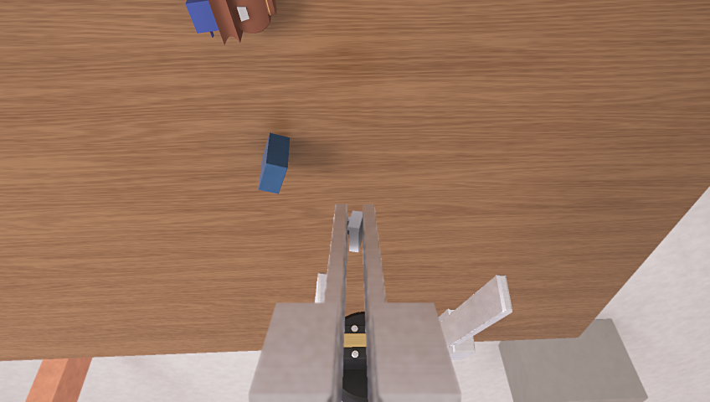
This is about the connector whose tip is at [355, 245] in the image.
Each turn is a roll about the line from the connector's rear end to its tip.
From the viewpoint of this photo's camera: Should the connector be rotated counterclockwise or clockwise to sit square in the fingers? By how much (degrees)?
Counterclockwise, 11 deg
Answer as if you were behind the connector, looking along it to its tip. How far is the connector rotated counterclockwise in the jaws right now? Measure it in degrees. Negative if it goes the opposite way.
-11
